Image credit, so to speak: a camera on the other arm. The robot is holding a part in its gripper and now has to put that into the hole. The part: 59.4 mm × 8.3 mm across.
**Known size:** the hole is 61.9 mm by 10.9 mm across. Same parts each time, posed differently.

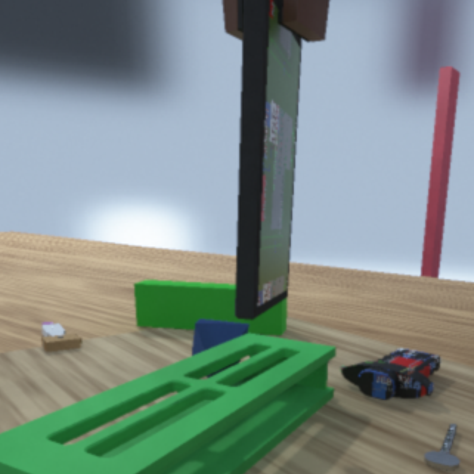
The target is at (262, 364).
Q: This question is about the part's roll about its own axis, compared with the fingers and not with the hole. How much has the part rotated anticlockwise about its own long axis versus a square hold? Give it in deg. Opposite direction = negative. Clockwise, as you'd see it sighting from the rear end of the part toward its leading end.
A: +17
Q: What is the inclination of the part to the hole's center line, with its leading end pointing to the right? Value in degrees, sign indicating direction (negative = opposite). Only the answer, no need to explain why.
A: -2
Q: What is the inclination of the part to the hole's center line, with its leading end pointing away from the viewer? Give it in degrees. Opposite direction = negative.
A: -1

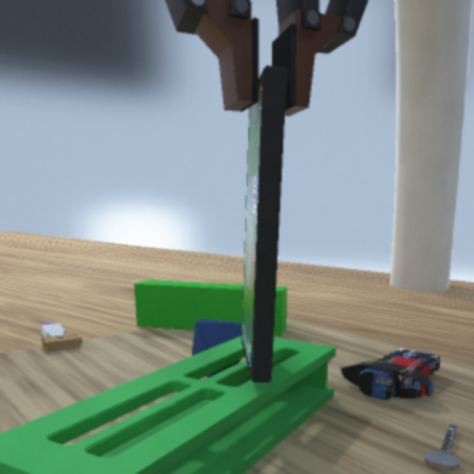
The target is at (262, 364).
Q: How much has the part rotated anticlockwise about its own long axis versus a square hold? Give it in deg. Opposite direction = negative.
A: -10
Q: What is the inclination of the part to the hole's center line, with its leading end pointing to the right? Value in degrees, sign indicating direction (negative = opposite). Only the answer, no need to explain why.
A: -2
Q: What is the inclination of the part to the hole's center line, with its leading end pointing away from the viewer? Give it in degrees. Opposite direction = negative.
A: 0

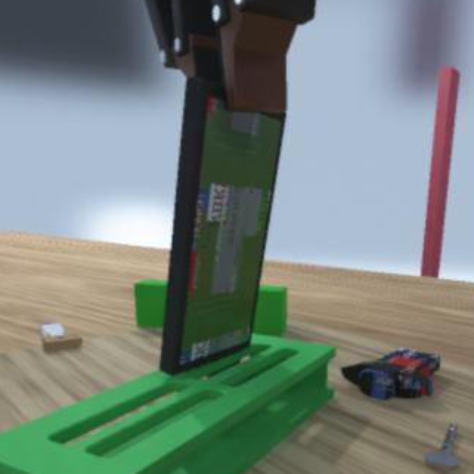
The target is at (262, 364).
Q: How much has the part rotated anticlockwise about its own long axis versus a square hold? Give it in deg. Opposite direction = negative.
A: +24
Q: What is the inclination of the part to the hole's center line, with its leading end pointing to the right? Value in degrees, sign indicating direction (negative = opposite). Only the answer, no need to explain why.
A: -8
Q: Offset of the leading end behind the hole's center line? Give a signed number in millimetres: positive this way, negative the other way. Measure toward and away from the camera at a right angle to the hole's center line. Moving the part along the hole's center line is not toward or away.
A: +6.5
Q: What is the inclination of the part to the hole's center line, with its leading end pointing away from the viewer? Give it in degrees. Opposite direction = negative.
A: +4

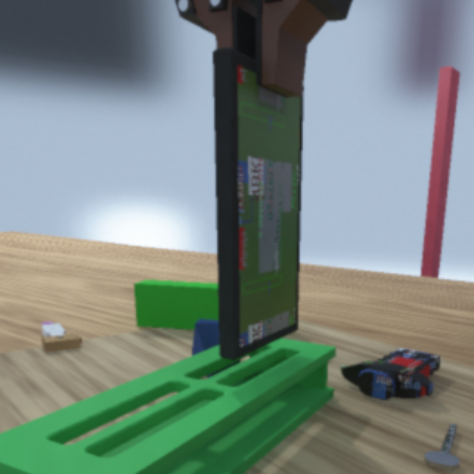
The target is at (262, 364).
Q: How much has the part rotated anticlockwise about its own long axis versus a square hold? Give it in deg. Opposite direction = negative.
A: 0
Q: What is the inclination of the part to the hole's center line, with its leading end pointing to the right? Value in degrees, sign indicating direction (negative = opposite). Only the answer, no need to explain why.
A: 0
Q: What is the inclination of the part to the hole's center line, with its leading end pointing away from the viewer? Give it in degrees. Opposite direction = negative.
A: 0

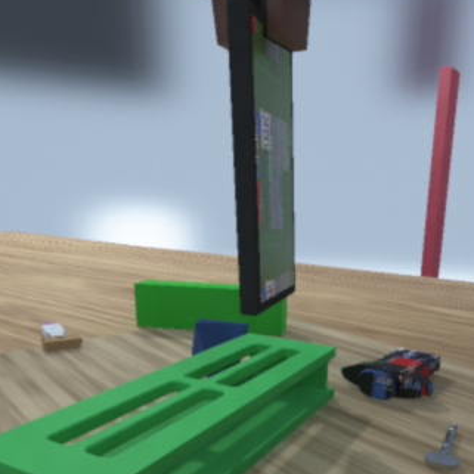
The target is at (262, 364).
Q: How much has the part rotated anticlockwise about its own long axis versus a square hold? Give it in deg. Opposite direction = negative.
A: +12
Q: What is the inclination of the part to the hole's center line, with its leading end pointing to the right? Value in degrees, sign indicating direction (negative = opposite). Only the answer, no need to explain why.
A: +2
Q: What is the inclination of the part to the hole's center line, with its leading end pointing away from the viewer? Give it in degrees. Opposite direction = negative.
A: 0

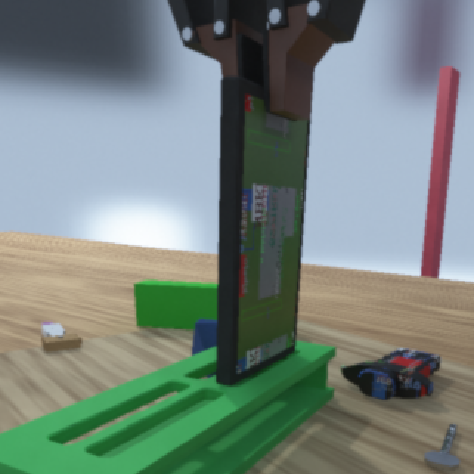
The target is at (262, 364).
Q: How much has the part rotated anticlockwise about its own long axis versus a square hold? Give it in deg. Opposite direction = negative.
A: 0
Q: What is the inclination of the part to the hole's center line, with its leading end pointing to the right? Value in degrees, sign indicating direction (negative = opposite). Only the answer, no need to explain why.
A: -2
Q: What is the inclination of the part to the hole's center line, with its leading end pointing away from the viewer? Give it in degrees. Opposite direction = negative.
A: +1

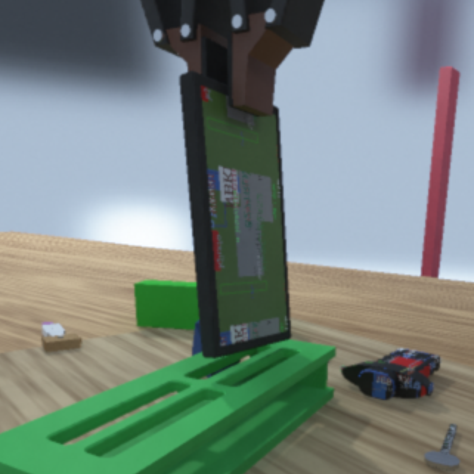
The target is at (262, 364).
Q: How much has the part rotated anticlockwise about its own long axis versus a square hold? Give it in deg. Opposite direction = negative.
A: -7
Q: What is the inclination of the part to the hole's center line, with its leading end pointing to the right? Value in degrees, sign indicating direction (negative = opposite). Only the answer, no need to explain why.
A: +4
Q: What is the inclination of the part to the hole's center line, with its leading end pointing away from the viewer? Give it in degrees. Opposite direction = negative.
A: -8
